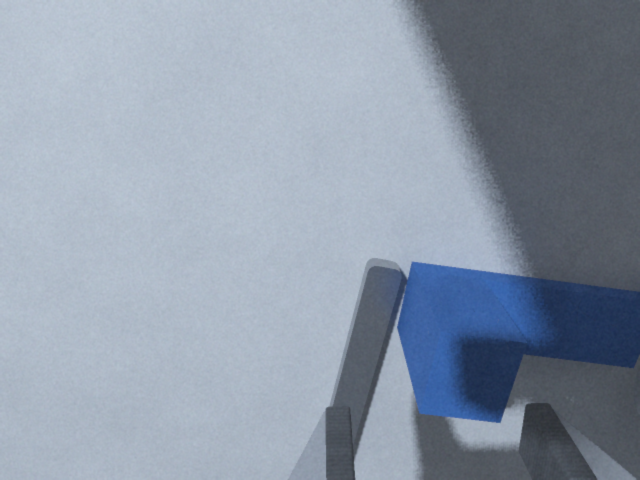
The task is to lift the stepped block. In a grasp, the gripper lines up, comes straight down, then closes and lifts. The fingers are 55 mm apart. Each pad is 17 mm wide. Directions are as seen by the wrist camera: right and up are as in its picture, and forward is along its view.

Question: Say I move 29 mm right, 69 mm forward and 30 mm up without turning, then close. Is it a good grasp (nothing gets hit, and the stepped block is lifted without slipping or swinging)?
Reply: Yes

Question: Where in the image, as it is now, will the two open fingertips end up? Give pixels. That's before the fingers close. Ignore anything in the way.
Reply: [404, 307] and [524, 305]

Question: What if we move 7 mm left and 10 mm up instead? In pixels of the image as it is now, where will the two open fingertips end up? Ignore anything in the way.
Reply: [330, 399] and [501, 397]

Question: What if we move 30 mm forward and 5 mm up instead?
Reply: [345, 388] and [489, 386]

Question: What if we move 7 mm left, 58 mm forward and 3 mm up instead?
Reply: [327, 373] and [452, 371]

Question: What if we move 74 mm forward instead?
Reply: [340, 370] and [457, 368]

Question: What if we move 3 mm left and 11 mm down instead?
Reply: [339, 464] and [510, 462]

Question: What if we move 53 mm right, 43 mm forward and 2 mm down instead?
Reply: [473, 395] and [608, 393]
